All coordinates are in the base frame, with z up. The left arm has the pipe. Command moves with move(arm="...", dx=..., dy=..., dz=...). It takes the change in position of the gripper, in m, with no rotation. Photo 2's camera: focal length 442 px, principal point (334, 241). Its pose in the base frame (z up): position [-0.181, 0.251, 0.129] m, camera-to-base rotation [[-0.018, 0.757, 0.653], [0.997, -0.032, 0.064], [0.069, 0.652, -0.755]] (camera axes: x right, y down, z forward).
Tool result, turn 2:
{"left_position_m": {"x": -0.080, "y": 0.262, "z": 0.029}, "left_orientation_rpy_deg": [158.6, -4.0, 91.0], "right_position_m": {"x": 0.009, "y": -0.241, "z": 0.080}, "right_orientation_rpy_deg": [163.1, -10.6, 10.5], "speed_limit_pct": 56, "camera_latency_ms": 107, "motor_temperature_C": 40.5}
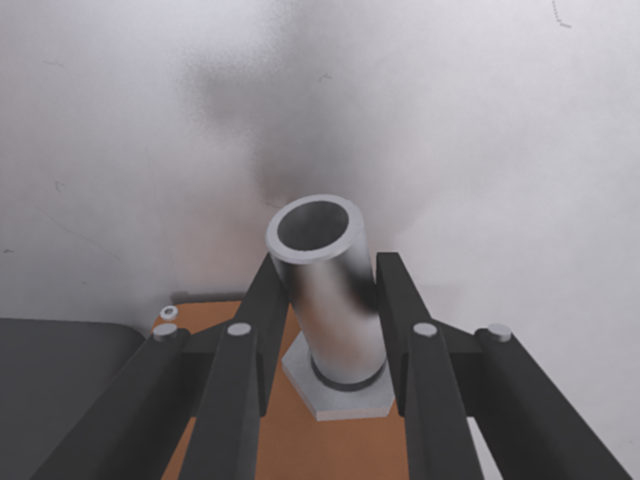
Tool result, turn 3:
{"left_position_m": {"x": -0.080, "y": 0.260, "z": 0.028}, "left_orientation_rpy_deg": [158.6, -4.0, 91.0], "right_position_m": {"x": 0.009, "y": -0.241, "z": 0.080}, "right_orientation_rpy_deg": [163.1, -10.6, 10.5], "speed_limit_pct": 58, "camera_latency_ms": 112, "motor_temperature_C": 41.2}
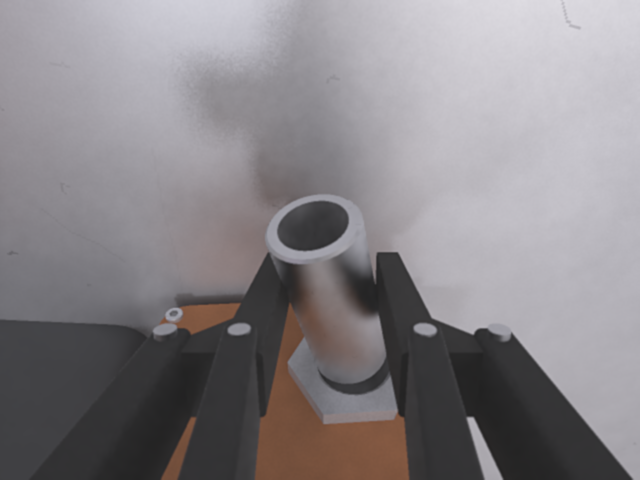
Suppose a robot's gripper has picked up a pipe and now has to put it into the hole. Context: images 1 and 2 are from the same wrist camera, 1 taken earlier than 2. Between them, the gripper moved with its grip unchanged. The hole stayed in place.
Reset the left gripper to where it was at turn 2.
move(arm="left", dx=0.000, dy=0.002, dz=0.001)
